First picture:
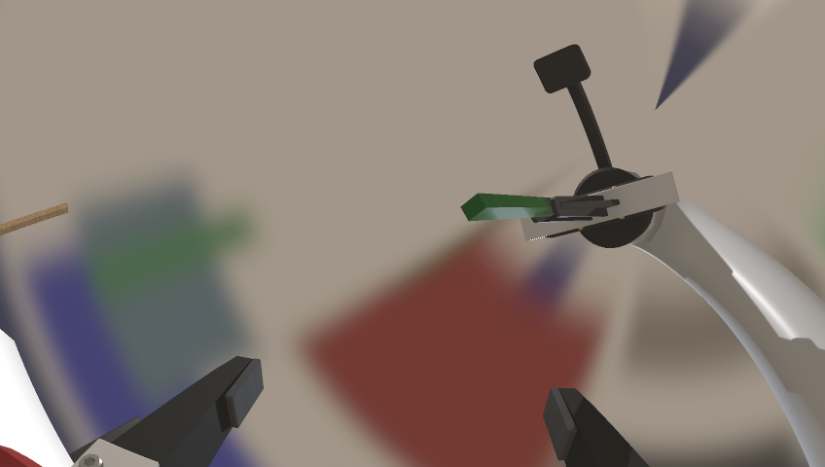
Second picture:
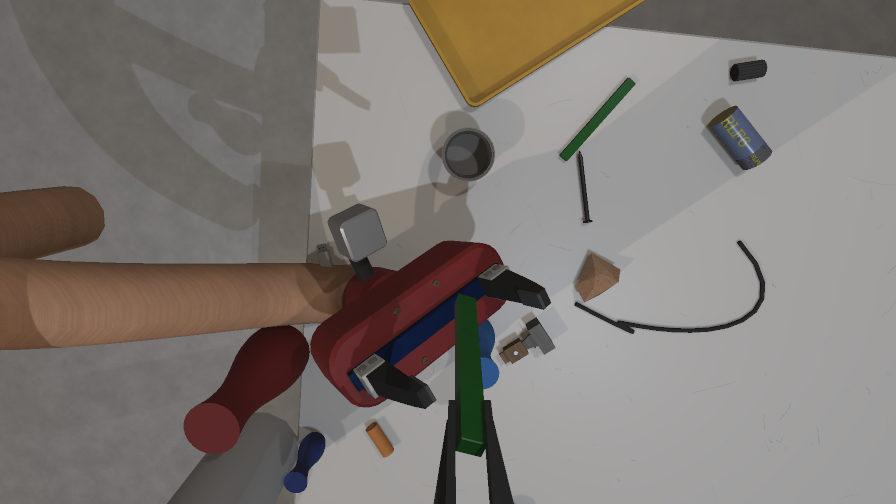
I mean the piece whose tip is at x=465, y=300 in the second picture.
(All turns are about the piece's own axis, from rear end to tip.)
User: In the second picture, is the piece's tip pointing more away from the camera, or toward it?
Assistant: Away
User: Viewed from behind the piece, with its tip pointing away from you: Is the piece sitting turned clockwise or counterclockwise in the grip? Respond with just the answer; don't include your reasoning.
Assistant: Clockwise
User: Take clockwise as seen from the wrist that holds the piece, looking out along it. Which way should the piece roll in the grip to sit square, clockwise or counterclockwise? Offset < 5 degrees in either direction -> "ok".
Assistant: Counterclockwise
